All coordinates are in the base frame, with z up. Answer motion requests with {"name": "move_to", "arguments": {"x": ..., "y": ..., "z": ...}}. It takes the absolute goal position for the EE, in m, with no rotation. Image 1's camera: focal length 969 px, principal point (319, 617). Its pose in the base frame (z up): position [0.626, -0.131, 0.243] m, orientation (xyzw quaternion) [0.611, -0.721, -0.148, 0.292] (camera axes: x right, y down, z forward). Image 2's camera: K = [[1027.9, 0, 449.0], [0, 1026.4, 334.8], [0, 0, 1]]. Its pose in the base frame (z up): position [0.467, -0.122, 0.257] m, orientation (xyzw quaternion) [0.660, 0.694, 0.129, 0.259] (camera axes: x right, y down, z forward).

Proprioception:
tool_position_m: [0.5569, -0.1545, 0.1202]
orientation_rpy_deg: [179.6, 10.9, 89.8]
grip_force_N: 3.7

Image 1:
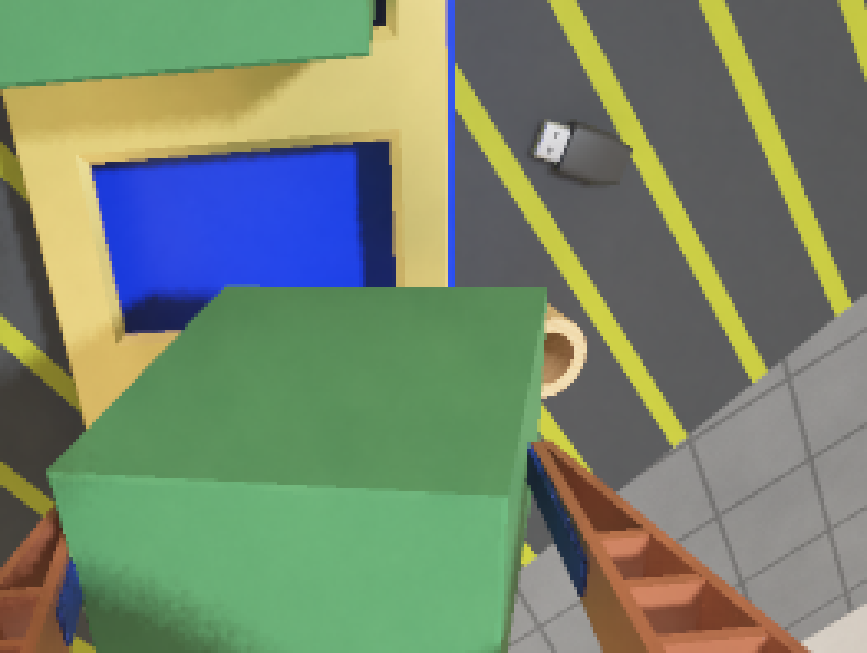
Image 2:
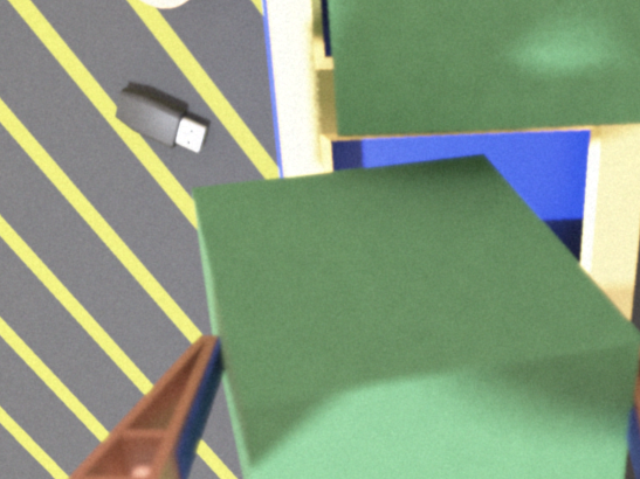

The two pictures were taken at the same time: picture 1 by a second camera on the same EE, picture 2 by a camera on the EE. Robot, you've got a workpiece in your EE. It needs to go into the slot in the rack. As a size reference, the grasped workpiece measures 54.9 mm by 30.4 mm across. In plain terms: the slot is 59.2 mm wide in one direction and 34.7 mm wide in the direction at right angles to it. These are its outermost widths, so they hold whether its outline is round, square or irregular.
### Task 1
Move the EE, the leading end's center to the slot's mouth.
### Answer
{"name": "move_to", "arguments": {"x": 0.5691, "y": -0.1399, "z": 0.0751}}
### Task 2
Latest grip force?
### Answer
3.7 N
